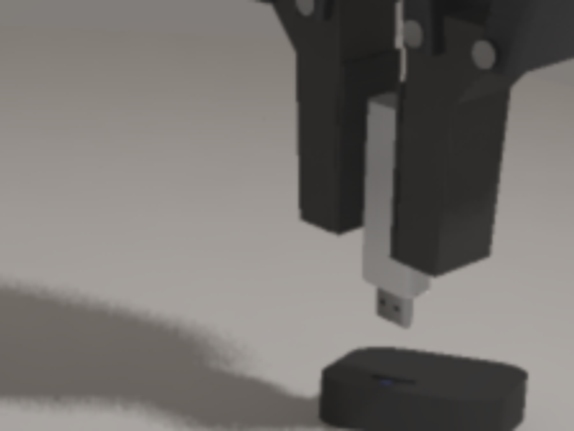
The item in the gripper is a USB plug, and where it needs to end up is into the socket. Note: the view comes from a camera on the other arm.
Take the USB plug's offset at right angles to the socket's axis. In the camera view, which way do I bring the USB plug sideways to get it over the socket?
To the right
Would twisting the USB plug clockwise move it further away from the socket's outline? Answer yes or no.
Yes
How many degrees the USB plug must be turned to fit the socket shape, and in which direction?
28° counterclockwise
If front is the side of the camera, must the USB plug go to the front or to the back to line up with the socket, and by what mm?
To the back, 3.3 mm.
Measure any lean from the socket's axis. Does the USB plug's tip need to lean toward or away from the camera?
It needs to lean toward the camera.
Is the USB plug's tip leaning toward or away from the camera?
It's leaning away from the camera.
